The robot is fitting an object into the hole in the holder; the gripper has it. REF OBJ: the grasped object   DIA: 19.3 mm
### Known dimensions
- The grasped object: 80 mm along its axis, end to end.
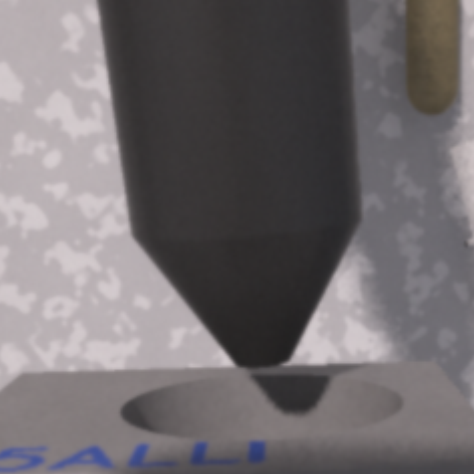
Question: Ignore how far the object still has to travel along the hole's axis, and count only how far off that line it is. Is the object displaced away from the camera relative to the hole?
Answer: Yes
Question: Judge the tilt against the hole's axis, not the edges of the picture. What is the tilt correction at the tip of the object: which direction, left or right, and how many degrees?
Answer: Left, 3°
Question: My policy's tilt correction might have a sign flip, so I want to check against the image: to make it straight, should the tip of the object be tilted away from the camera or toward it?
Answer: The tip should be tilted toward the camera.
